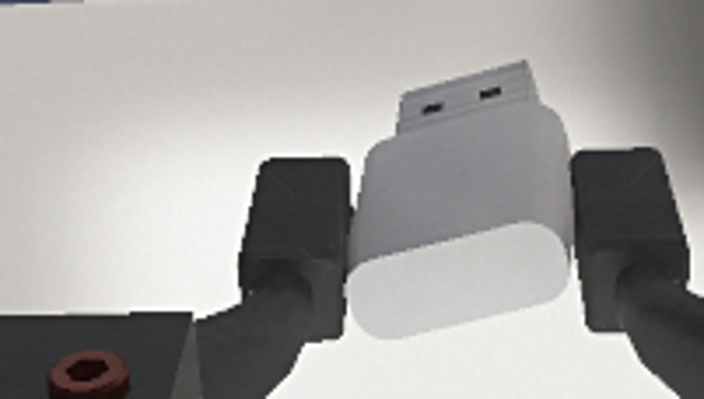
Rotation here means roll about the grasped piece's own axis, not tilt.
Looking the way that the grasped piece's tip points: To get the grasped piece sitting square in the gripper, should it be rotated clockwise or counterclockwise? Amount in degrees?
16° clockwise

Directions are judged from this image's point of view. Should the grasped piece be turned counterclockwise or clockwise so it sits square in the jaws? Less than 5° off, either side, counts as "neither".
clockwise

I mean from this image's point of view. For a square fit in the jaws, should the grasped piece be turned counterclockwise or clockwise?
clockwise
